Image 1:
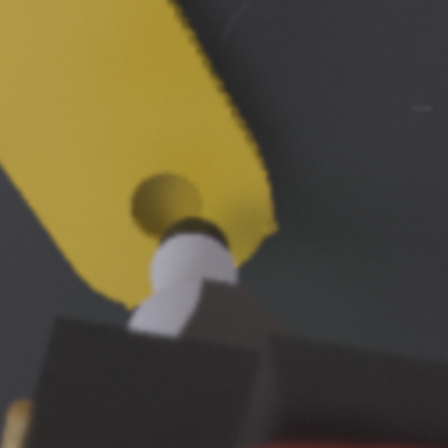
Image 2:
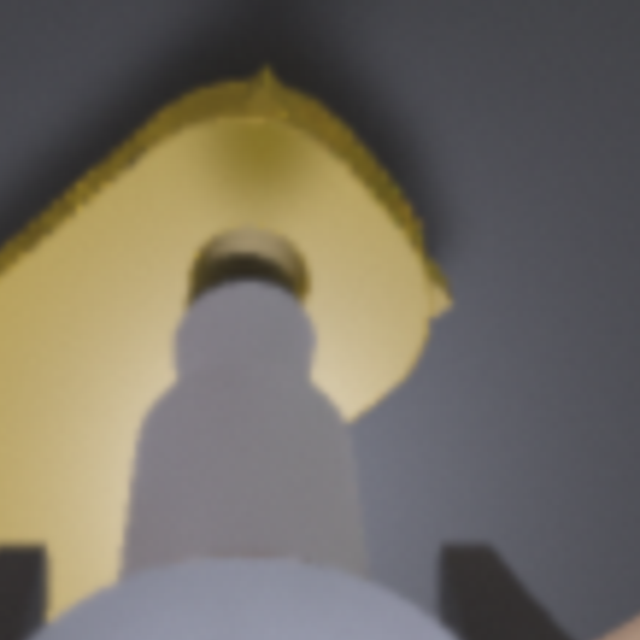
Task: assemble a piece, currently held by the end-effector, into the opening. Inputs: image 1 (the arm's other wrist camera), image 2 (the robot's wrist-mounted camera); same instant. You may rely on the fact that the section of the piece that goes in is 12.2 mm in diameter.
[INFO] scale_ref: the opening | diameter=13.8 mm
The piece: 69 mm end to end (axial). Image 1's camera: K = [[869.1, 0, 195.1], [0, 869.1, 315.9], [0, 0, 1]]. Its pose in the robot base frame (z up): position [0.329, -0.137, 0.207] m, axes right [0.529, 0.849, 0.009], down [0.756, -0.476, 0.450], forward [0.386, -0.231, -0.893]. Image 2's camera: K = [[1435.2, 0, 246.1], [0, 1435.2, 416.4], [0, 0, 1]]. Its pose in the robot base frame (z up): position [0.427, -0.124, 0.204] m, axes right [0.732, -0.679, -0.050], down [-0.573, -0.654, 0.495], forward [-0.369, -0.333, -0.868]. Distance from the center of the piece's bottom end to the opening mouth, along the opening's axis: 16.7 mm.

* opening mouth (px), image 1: (167, 208)
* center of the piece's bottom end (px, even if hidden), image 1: (193, 247)
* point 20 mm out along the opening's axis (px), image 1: (164, 248)
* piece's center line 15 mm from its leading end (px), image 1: (193, 288)
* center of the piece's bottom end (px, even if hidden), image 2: (244, 303)
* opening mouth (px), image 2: (249, 282)
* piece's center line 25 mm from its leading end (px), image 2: (243, 422)
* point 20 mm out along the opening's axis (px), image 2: (240, 361)
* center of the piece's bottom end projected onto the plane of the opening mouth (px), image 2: (251, 241)
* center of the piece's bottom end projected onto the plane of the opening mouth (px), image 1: (193, 214)
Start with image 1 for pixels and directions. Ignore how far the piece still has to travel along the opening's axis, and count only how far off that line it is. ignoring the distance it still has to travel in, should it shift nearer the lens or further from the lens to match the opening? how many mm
nearer the lens, 1.1 mm
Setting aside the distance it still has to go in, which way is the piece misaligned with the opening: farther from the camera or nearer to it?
Farther
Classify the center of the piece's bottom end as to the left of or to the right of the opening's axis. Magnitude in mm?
right, 5.0 mm
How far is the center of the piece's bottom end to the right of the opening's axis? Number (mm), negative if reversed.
5.0
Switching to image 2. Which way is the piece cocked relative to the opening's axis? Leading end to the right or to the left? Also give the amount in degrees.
left, 2.9°
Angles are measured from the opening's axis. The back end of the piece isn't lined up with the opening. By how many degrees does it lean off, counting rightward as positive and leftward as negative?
+2.9°
